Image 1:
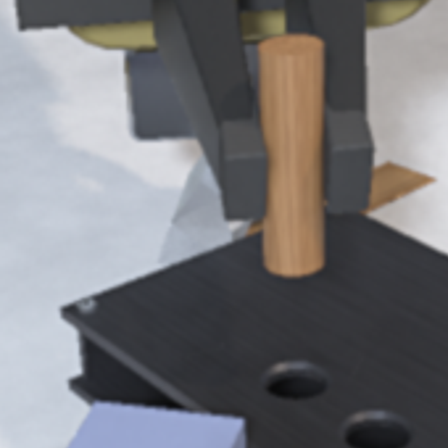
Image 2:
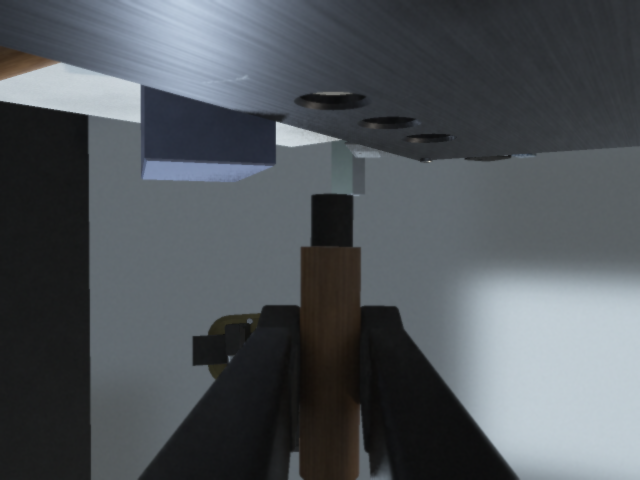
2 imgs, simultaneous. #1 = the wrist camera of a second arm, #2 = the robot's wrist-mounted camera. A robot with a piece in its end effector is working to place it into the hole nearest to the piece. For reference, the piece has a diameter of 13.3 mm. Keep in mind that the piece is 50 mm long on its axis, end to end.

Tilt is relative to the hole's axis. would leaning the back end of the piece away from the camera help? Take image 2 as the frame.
yes
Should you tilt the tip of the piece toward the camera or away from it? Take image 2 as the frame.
toward
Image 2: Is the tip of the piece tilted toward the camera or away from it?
away
